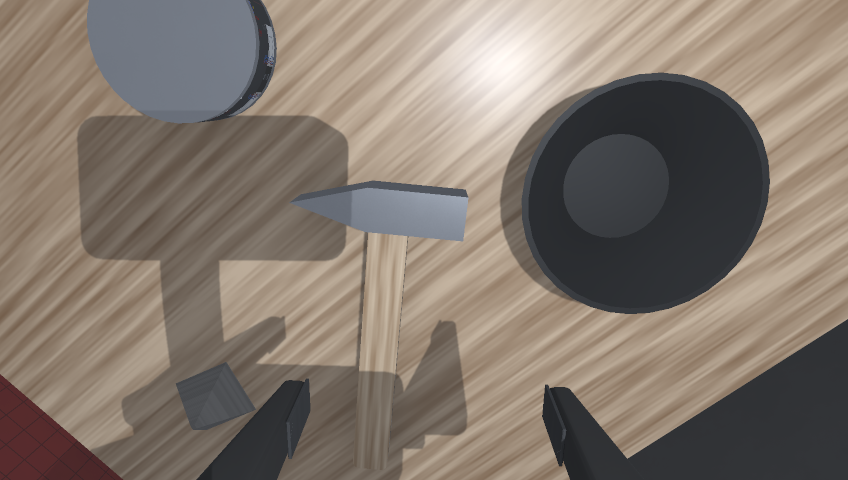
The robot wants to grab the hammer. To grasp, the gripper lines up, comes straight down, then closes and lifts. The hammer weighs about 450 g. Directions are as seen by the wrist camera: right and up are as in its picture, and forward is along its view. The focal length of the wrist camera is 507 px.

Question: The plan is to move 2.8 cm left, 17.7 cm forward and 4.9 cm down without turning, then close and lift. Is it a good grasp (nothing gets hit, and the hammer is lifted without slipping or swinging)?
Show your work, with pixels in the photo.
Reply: Open fingertips: (328, 387) and (436, 389)
Their height above the table: 1.3 cm
Way in: clear.
The fingers overlap it by 0.6 cm from their tips.
Width at the pads: 2.3 cm
Once gripped, the pads press on it head-on.
Weight: about 450 g
Center of mass: (394, 223), 11.2 cm horizontally from the middle of where it's gripped
That's more twist than the pads can resist.
Answer: No.
